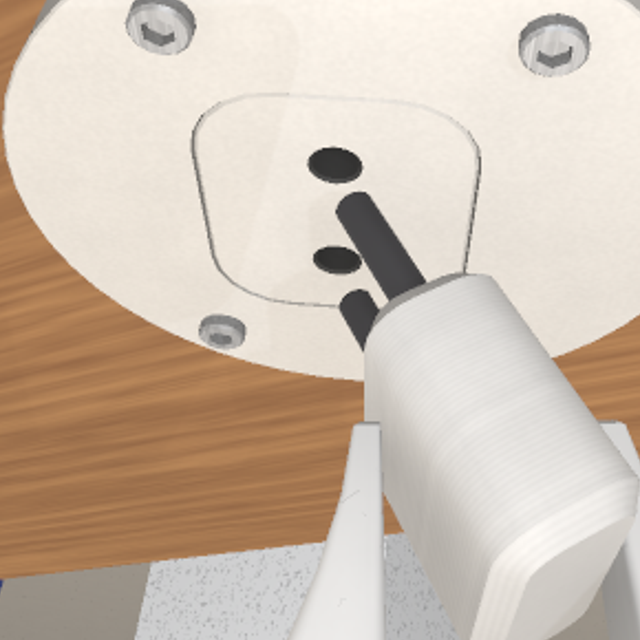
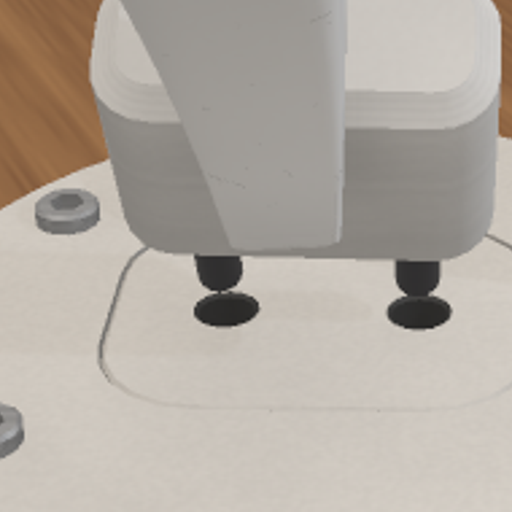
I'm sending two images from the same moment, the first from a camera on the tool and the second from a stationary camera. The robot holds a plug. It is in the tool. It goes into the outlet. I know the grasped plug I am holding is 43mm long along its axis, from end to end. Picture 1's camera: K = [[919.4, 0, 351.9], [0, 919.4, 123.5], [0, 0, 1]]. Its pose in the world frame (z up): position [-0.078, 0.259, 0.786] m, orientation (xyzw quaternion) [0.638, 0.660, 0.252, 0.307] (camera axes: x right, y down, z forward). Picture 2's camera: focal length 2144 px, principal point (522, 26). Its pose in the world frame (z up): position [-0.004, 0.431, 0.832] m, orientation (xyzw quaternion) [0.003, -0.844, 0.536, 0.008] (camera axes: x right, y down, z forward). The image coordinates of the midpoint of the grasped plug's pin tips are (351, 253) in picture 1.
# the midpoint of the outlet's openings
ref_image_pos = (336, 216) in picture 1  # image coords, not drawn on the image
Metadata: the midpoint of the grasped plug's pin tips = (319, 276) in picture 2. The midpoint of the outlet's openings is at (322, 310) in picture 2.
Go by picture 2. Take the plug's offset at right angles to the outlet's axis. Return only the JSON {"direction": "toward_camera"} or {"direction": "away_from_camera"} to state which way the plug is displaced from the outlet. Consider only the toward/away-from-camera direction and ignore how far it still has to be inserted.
{"direction": "toward_camera"}
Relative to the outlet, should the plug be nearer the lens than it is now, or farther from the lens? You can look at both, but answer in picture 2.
Farther
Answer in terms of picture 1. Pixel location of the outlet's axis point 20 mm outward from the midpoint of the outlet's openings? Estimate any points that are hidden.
(318, 361)
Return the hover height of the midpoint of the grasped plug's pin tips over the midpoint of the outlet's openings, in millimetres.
5.4
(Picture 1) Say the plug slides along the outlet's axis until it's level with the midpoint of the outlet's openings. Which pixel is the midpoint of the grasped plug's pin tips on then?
(355, 217)
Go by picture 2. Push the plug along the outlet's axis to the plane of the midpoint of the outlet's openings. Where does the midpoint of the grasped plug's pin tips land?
(320, 323)
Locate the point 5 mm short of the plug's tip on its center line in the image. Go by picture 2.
(317, 252)
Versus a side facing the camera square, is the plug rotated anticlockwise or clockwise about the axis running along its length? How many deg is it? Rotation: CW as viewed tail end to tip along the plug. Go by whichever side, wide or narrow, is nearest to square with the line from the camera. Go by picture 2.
8 degrees clockwise
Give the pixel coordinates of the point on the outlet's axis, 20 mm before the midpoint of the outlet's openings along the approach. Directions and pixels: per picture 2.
(318, 131)
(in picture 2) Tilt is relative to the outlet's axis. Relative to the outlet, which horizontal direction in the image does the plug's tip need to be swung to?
Left
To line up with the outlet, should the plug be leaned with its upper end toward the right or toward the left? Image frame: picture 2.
Its upper end should be leaned toward the right.
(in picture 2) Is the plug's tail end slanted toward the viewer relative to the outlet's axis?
yes
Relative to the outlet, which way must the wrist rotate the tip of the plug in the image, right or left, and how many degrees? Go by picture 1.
Right, 31 degrees
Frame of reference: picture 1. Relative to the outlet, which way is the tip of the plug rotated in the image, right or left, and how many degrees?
Left, 31 degrees
